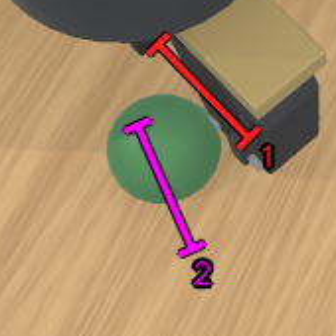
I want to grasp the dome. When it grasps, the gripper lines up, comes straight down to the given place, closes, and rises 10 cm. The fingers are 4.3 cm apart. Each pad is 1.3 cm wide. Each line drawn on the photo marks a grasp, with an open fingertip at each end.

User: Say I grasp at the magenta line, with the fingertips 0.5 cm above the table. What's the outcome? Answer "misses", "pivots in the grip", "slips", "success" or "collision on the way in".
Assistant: collision on the way in
